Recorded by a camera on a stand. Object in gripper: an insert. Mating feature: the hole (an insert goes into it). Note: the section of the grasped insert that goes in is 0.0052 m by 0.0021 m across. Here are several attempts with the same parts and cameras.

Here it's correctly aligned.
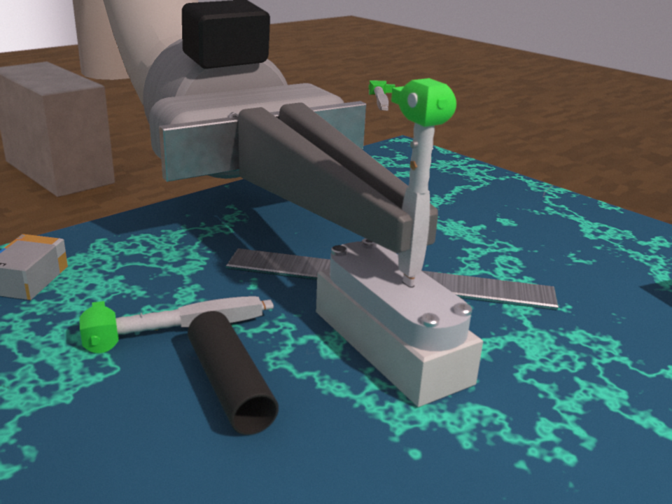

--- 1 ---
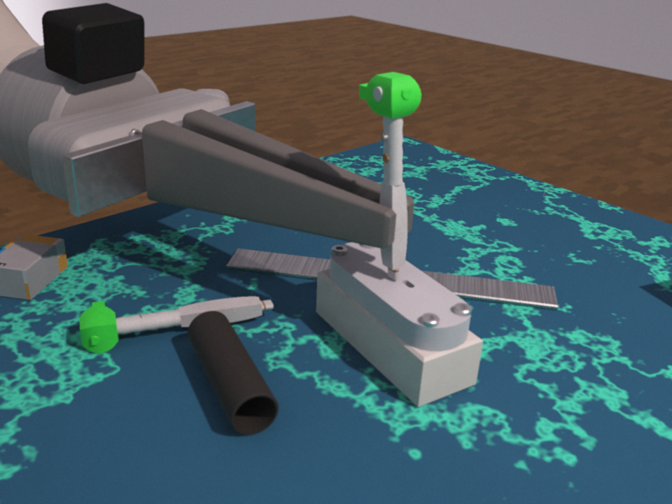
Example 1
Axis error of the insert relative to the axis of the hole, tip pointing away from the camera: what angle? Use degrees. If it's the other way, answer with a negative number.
-1
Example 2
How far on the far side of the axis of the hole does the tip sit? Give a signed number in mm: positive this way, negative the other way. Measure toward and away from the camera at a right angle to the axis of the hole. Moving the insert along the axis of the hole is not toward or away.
2.2
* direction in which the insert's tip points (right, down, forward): [0.04, 0.91, 0.42]
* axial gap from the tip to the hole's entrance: 0.9 mm

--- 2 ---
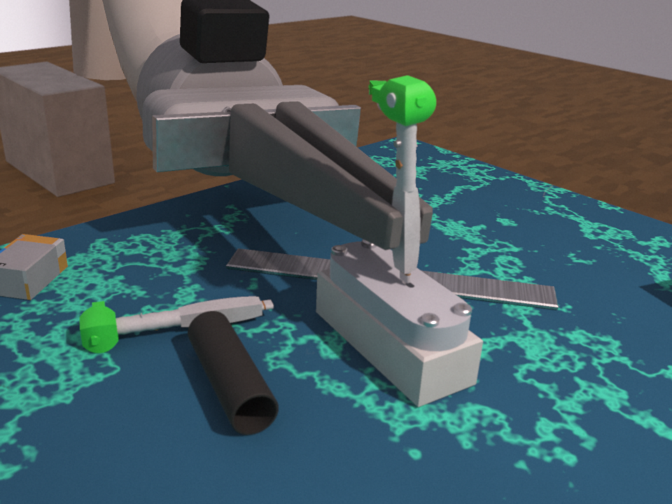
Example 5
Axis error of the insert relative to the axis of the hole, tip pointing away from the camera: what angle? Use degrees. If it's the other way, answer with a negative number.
4
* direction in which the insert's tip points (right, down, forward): [0.04, 0.87, 0.50]
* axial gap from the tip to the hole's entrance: 1.6 mm

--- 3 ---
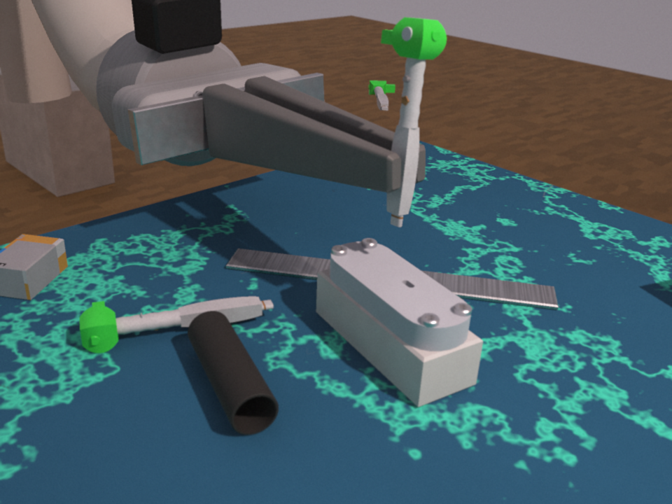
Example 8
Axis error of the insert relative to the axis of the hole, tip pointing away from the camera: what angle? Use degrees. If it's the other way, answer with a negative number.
-8
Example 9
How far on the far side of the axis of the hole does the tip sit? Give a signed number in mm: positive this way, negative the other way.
14.4
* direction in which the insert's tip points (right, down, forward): [-0.09, 0.94, 0.34]
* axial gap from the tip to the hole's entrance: 16.4 mm

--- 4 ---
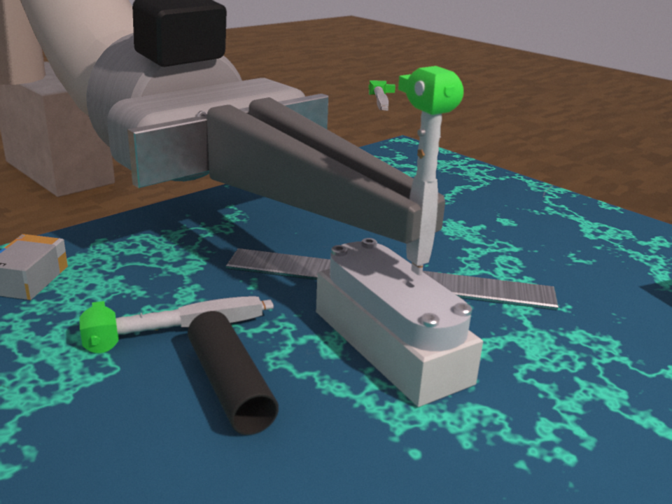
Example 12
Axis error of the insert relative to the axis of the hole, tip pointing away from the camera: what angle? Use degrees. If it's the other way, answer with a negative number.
1
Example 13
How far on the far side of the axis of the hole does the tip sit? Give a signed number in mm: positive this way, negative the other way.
2.4
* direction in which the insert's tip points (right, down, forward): [-0.03, 0.88, 0.47]
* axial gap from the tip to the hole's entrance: 3.9 mm

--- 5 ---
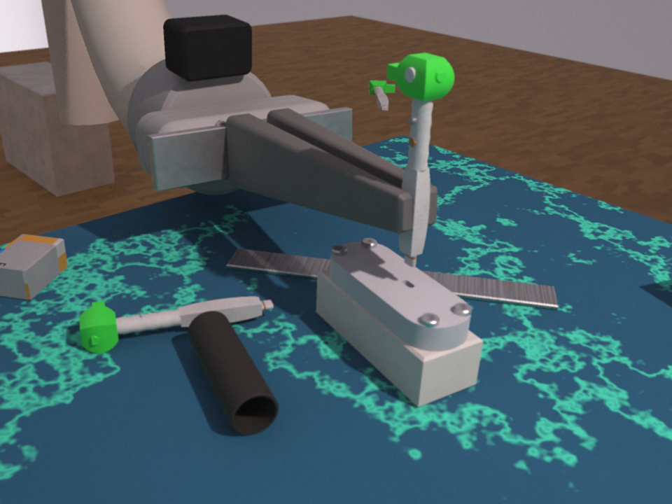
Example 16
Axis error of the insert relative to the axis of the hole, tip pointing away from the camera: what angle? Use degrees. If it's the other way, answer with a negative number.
0
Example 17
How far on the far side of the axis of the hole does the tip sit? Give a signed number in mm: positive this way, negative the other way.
-0.1
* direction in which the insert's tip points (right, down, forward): [-0.02, 0.89, 0.45]
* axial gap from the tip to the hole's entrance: 8.2 mm

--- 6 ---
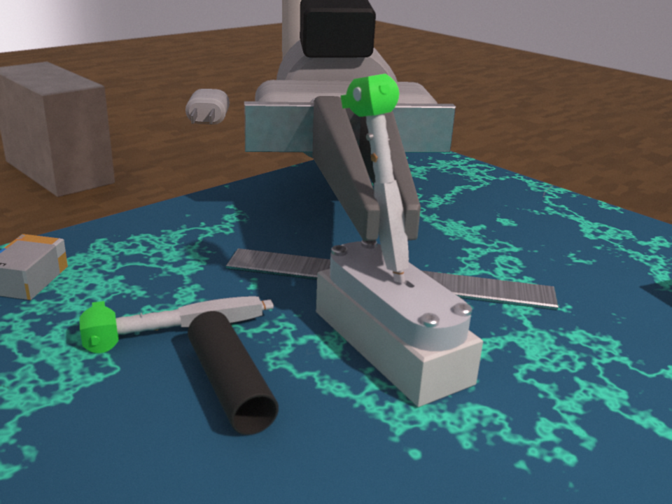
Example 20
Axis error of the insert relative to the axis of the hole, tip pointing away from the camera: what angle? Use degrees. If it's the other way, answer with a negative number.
-12
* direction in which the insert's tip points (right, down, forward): [0.16, 0.96, 0.23]
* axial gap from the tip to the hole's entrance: 0.9 mm

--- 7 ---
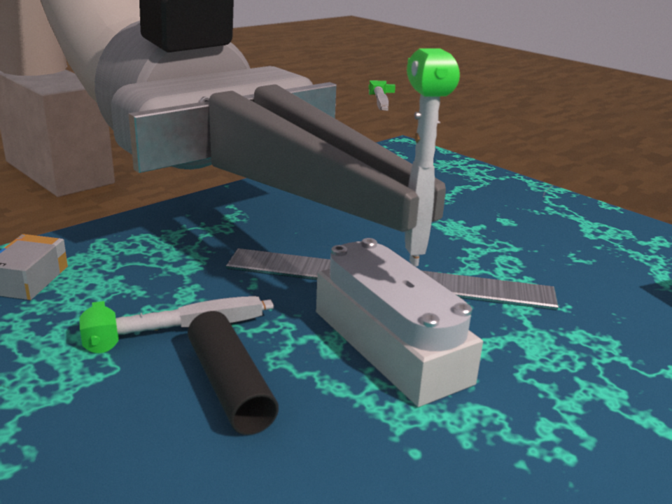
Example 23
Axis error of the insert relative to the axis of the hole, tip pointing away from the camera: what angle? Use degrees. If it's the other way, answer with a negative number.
-1
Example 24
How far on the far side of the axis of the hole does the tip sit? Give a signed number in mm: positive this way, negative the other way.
-2.9
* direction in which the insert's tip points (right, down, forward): [-0.04, 0.89, 0.44]
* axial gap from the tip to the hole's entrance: 10.2 mm
